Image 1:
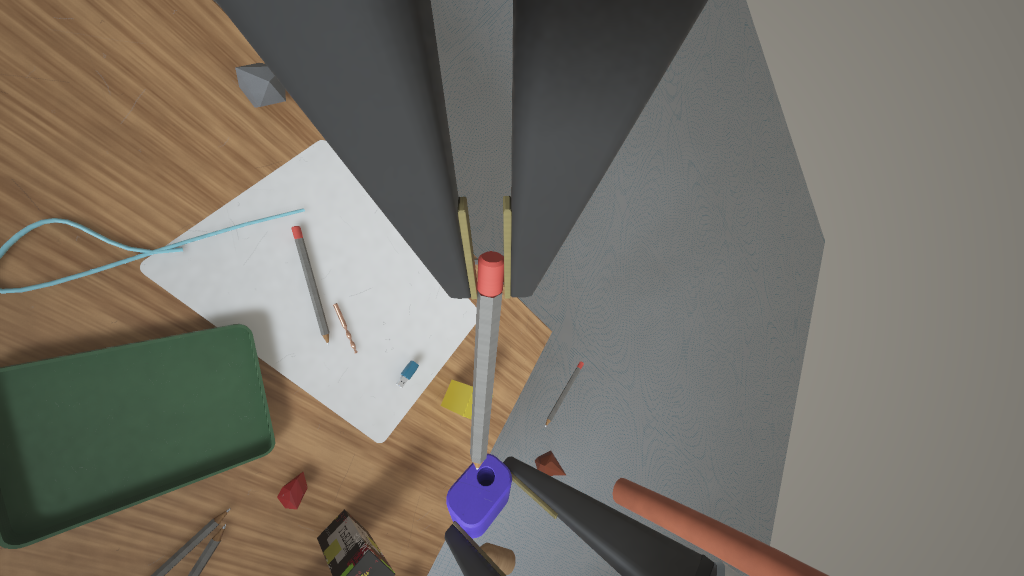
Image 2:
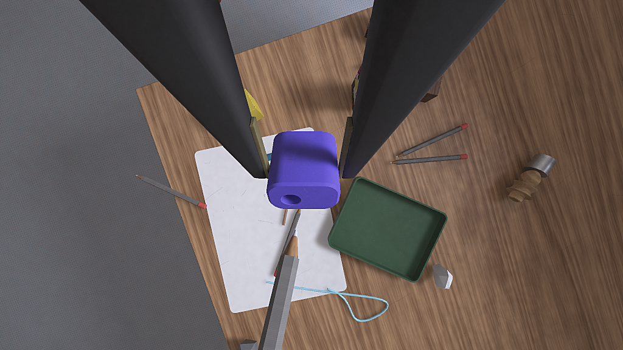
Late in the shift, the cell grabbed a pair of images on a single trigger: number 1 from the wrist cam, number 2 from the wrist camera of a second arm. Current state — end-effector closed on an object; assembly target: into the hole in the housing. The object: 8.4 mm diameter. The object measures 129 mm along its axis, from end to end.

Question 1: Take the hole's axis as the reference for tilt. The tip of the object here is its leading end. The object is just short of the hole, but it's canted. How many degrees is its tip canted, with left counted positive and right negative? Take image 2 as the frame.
-10°

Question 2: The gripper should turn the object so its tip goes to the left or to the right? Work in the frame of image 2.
So the tip goes to the left.

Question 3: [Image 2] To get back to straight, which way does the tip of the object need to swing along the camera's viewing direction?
Away from the camera

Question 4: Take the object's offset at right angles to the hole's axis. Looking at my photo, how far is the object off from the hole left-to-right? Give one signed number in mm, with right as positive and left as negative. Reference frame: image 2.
+3.2 mm

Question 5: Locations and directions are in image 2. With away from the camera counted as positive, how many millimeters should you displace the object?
-2.9 mm

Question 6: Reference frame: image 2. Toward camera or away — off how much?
2.9 mm away from the camera.

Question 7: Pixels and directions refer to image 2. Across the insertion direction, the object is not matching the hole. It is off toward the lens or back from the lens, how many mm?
Back from the lens, 2.9 mm.
